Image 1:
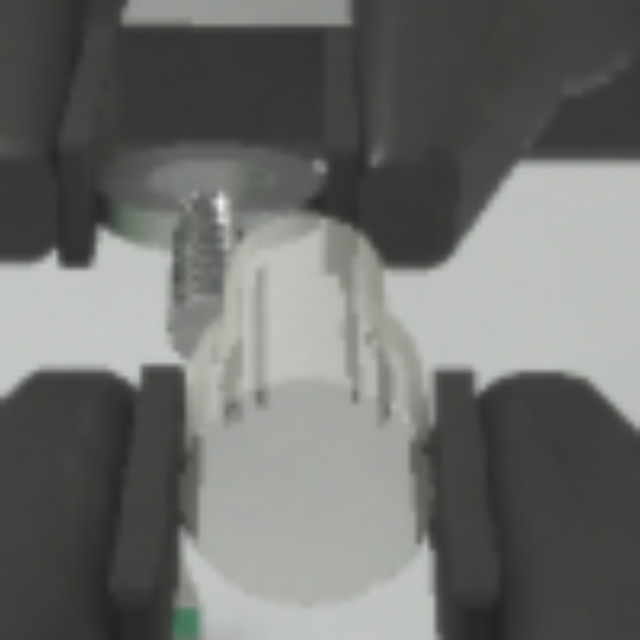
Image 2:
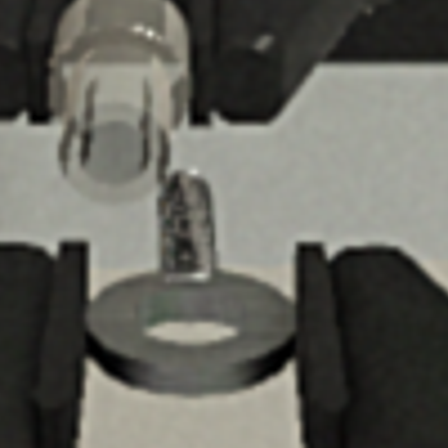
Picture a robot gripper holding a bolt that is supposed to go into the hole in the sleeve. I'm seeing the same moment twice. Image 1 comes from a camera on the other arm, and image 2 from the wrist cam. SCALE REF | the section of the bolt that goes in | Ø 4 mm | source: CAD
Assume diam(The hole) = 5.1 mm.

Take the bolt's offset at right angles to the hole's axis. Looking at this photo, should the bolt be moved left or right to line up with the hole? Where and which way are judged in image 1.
It should be moved right.

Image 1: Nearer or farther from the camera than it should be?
farther
